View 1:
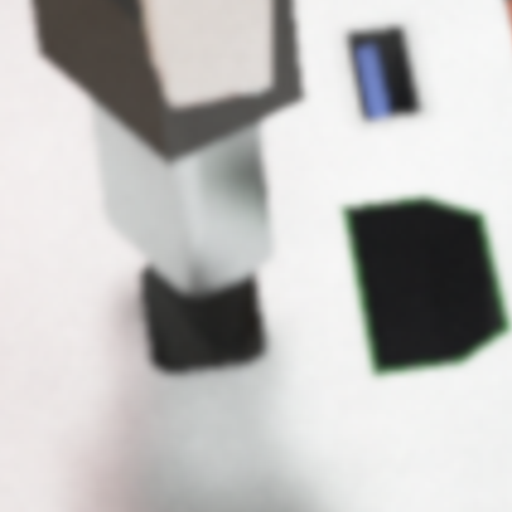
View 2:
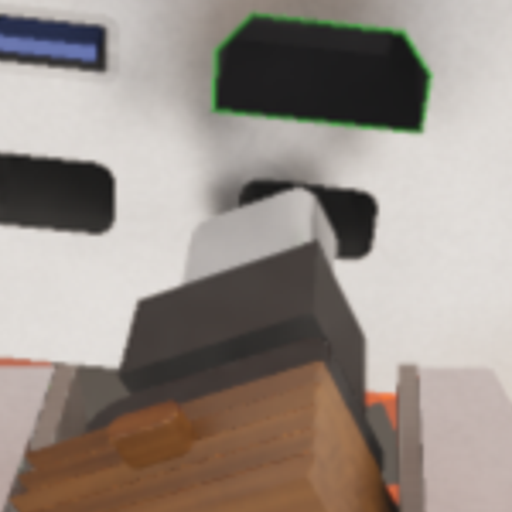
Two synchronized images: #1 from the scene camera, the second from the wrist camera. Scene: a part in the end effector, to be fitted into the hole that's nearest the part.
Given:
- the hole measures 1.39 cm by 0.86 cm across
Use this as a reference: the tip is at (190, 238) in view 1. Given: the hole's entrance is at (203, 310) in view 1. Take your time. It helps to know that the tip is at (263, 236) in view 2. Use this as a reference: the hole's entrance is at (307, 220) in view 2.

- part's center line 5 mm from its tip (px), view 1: (183, 181)
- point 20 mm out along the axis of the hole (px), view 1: (174, 77)
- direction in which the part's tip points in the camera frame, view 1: [0.09, 0.85, 0.52]
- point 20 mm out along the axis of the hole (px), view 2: (297, 340)
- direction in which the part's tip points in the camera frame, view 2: [0.00, -0.58, 0.82]
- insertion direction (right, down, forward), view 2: [0.00, -0.58, 0.82]
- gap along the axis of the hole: 3 mm
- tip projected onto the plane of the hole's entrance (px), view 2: (266, 218)
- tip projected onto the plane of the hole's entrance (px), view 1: (194, 275)
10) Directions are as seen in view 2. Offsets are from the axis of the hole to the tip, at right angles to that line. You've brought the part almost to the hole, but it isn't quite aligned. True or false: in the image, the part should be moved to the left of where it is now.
False
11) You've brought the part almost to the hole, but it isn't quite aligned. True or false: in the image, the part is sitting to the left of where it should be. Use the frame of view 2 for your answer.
True
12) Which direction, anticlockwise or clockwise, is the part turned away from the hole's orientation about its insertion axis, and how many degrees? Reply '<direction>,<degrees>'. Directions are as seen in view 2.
anticlockwise,28.2
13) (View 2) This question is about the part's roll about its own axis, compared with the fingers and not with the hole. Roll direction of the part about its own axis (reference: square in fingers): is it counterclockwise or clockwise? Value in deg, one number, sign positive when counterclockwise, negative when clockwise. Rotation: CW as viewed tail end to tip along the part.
21.3
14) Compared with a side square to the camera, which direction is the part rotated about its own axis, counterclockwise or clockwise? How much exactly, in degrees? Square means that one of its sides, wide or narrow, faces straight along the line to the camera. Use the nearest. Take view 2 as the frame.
counterclockwise, 30.5 deg
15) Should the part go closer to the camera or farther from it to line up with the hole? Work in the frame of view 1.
Closer
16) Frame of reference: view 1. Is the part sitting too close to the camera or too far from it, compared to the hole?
Too far
